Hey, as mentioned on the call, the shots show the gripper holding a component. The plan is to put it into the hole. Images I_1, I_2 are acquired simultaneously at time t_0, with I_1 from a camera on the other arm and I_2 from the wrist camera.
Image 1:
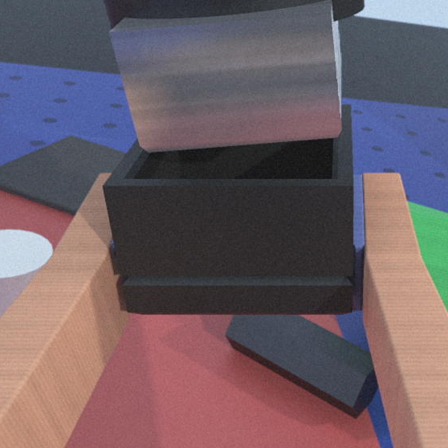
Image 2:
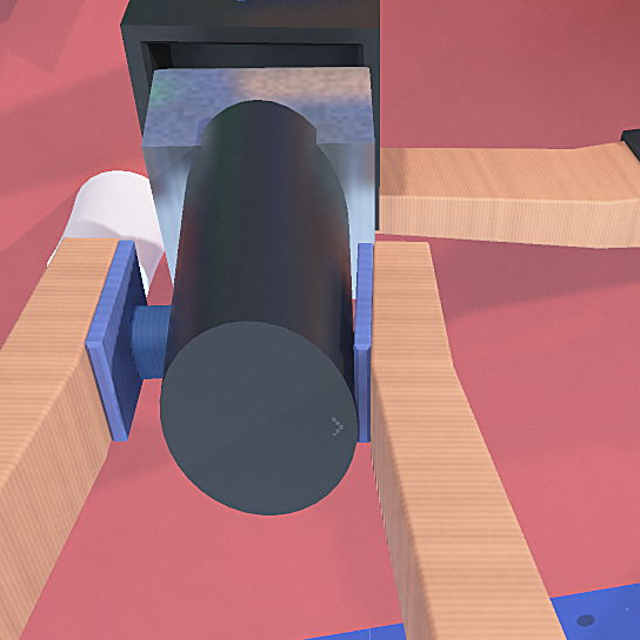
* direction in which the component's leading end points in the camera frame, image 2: [-0.08, -0.76, 0.64]
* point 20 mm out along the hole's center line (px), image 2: (249, 218)
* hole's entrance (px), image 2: (261, 137)

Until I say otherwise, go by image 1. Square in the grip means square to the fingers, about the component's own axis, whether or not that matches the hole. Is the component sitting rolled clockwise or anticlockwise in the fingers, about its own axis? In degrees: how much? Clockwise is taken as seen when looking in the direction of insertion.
0.2° clockwise
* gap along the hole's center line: 5.9 mm
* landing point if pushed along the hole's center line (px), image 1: (255, 144)

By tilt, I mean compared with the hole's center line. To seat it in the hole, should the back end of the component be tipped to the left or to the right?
right

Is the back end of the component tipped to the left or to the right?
left
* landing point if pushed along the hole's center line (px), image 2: (274, 125)
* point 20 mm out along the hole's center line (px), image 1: (234, 15)

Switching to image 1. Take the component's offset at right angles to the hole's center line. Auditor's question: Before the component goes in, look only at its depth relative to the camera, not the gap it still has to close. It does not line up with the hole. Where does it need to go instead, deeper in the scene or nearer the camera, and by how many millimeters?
Deeper in the scene, 2.4 mm

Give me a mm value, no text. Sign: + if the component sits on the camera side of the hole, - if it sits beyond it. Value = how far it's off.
2.4
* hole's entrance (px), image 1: (244, 139)
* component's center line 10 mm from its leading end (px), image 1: (242, 47)
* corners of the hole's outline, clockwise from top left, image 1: (175, 110), (334, 110), (331, 176), (130, 176)
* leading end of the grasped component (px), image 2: (271, 147)

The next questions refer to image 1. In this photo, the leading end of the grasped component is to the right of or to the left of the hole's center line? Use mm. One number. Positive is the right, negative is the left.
+1.8

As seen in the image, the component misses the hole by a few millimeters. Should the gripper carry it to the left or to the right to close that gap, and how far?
To the left, 1.8 mm

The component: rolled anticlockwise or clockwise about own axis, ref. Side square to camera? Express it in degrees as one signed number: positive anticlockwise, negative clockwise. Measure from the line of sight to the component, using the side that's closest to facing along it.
-9.9
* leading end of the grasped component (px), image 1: (253, 109)

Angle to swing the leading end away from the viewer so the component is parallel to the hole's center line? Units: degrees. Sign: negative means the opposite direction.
-1.8

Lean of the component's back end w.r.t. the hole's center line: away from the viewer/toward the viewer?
toward
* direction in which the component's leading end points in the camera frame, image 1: [0.09, 0.84, 0.53]
